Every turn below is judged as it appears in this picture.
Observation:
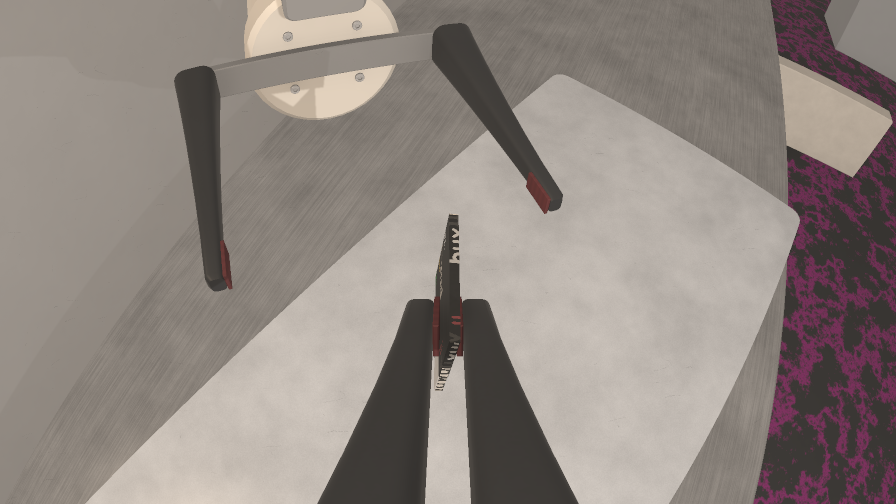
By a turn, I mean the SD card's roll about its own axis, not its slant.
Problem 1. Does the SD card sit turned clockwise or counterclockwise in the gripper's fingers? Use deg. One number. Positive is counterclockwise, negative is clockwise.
-8
